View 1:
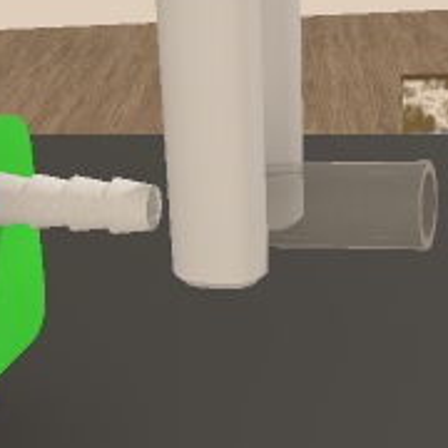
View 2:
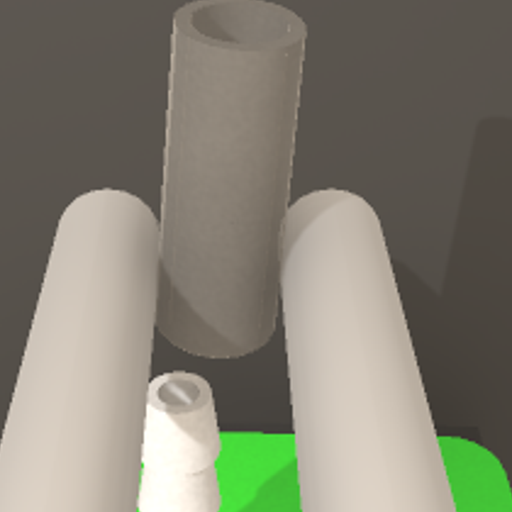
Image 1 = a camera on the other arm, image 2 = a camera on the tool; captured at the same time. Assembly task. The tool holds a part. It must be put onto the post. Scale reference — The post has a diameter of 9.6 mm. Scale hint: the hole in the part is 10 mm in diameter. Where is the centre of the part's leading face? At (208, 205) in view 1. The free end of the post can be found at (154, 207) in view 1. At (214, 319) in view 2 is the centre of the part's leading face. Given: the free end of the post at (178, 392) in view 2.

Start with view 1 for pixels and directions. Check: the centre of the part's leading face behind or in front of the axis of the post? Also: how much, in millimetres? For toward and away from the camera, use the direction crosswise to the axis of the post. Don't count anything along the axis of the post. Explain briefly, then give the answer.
View 1: leading end at (208, 205), post at (154, 207)
View 2: leading end at (214, 319), post at (178, 392)
Let g be the gap along the axis, d the offset away from view 1's camera, and s the offset downward in view 1
s ≈ -1.0 mm
In view 1 it looks 8.8 mm out along the axis: 0.95 g + 0.32 d = 8.8
In view 2 it looks 4.0 mm across the axis (right is positive): -0.92 d + 0.39 s = 4.0
Solving: g = 10.9 mm, d = -4.8 mm
=> in front, 4.8 mm

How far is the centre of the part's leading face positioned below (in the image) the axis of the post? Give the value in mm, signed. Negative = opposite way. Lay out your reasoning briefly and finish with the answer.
Leading end at (208, 205), post at (154, 207)
Gap along the axis ≈ 10.9 mm
Pushed straight on, it lands at (145, 201)
Its miss has a component of 5.7 px toward the top of the picture
Scale that way ≈ 6.03 px/mm
Offset = 5.7 / 6.03 = 0.9 mm
=> -0.9

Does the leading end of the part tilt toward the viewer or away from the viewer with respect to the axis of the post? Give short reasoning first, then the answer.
If it were straight, the part would be seen about 74° from end-on
It's seen about 68° from end-on
Its back end leans 74 - 68 = 6° toward the viewer, so its leading end points away from the viewer
=> away

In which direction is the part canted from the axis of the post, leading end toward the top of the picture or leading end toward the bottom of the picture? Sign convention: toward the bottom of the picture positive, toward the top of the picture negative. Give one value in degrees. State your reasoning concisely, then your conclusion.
Leading end at (208, 205)
30 mm back along its center line: (394, 205)
If it were straight, that would be at (397, 215)
The difference has a component of 9.6 px toward the top of the picture
At about 6.63 px/mm, that's 9.6 / 6.63 = 1.4 mm
Its back end leans asin(1.4 / 30) = 3° that way, so its leading end points toward the bottom of the picture
=> 3
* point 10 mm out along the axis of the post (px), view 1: (211, 211)
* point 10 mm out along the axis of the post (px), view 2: (177, 313)
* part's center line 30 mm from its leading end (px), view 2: (236, 68)
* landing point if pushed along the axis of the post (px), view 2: (214, 407)

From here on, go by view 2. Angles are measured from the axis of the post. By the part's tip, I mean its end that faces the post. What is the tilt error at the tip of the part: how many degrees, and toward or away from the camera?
5° away from the camera

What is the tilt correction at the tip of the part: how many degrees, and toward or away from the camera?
5° toward the camera

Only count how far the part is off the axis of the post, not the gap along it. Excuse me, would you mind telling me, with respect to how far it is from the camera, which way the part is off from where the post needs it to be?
Too near the camera

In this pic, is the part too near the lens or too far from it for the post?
Too near
